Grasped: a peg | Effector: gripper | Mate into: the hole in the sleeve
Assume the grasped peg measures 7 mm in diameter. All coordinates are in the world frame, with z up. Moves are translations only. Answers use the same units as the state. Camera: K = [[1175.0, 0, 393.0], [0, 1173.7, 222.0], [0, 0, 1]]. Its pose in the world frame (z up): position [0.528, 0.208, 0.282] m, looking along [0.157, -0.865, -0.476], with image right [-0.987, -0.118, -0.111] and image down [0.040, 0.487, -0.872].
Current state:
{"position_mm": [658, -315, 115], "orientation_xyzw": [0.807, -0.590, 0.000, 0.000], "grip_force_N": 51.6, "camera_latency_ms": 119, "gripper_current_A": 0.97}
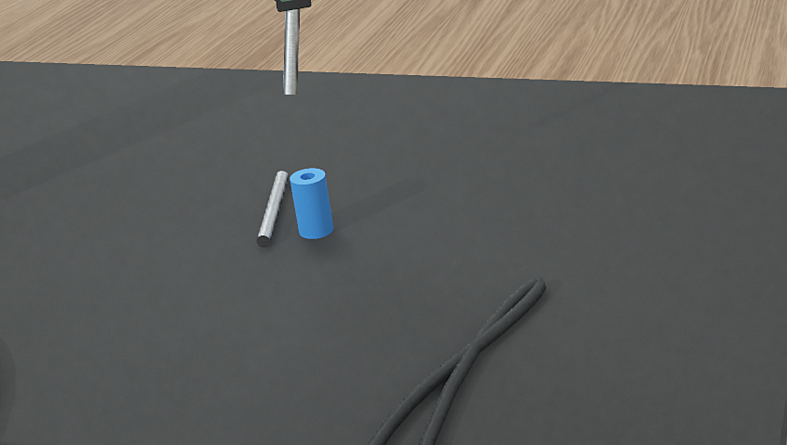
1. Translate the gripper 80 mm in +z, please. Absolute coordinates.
[658, -315, 195]
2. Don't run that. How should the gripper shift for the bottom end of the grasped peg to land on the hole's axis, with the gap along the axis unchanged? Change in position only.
[-2, 2, 0]
